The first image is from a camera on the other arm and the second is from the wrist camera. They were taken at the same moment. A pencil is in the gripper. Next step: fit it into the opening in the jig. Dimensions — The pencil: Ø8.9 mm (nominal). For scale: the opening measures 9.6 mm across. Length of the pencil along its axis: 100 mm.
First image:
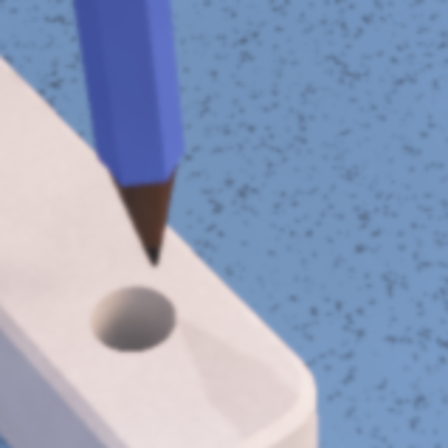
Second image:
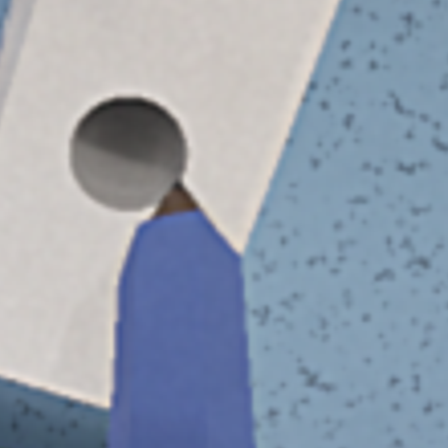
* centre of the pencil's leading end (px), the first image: x=154, y=264
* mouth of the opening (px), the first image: x=133, y=319
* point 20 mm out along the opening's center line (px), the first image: x=114, y=187
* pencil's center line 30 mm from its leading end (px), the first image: x=127, y=45
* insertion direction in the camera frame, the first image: [0.01, 0.51, 0.86]
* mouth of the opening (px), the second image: x=128, y=154
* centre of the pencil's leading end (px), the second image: x=178, y=186
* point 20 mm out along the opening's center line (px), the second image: x=123, y=251
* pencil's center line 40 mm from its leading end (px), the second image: x=180, y=421
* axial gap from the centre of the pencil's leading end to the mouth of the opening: 6 mm
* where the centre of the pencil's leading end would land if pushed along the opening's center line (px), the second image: x=178, y=161
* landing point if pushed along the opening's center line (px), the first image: x=159, y=298

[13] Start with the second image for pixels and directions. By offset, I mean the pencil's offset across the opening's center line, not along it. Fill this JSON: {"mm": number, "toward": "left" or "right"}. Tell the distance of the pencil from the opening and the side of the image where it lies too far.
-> {"mm": 4, "toward": "right"}

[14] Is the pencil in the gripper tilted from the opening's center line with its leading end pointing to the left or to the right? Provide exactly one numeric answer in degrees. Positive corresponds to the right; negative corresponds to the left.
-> 0

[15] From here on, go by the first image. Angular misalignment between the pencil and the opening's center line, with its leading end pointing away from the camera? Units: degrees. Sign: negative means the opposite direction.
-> 0

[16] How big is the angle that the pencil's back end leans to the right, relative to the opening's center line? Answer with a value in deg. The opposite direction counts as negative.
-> 0
